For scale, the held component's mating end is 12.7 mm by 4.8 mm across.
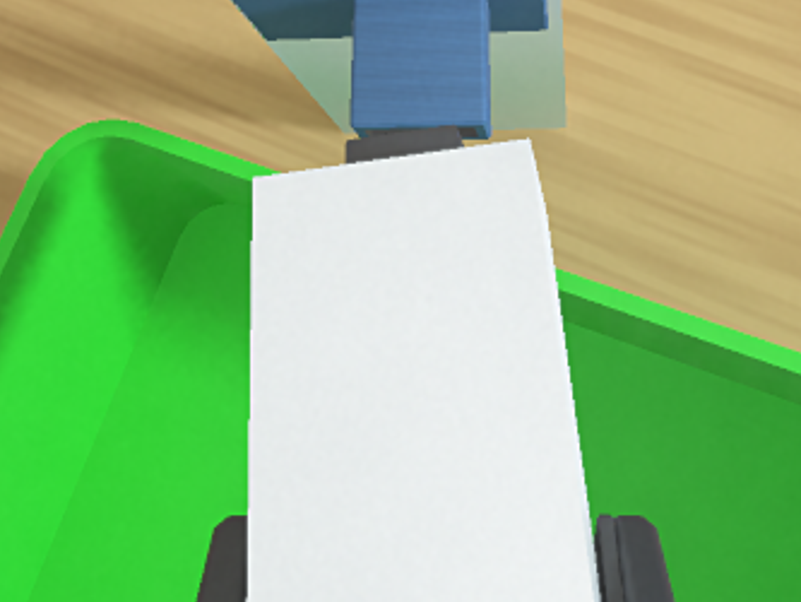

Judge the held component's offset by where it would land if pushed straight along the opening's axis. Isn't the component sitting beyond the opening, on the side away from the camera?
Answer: No

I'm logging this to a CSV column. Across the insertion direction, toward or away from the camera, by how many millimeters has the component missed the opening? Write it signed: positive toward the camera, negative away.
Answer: 12

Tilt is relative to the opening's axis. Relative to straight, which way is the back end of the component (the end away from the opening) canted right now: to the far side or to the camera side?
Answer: Camera side

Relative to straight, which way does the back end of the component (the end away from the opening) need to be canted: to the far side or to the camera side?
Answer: Far side

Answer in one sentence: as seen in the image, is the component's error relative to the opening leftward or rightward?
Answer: Its error is leftward.

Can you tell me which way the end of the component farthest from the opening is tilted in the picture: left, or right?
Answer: Right
